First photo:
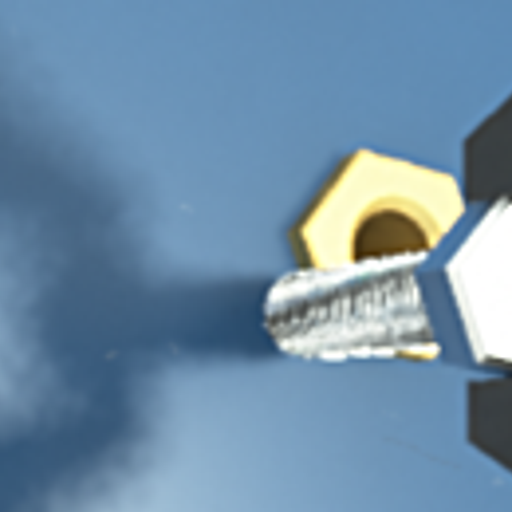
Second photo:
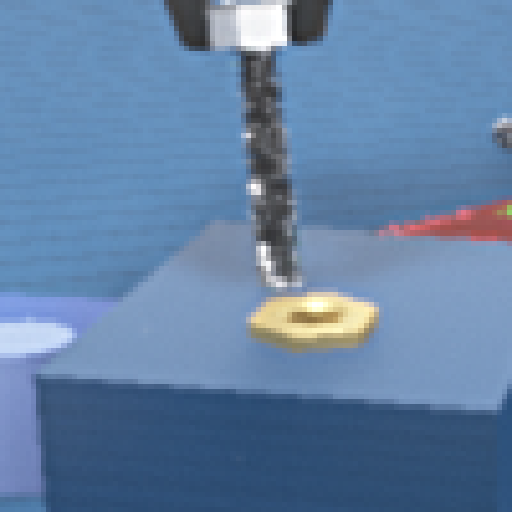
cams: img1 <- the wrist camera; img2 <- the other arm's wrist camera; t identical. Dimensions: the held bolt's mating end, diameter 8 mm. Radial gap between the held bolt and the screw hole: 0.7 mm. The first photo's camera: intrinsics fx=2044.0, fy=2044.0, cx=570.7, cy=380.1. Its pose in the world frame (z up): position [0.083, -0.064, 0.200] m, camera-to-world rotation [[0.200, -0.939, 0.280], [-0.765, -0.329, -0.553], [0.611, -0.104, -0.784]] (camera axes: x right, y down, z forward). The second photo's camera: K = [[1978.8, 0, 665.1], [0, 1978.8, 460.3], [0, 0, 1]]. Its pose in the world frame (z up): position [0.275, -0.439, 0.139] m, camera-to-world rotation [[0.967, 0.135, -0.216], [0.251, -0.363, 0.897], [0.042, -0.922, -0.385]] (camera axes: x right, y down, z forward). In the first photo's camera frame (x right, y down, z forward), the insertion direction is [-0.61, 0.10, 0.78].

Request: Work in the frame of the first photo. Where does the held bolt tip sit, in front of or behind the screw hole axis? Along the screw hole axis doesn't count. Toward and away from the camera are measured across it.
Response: In front
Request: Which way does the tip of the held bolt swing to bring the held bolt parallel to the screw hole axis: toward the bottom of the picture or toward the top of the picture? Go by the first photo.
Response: Down
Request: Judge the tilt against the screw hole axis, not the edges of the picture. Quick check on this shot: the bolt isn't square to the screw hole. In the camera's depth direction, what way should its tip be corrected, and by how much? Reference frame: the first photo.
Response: Toward the camera, 10°
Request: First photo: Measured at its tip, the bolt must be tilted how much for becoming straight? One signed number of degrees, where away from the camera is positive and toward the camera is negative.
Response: -10°
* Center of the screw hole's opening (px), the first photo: [399, 254]
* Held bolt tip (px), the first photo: [302, 315]
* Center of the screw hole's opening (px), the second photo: [313, 312]
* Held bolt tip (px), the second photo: [281, 285]
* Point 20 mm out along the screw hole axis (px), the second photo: [310, 192]
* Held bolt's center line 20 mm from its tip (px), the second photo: [268, 165]
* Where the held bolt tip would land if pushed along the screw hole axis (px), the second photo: [281, 290]
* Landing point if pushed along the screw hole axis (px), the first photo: [298, 316]
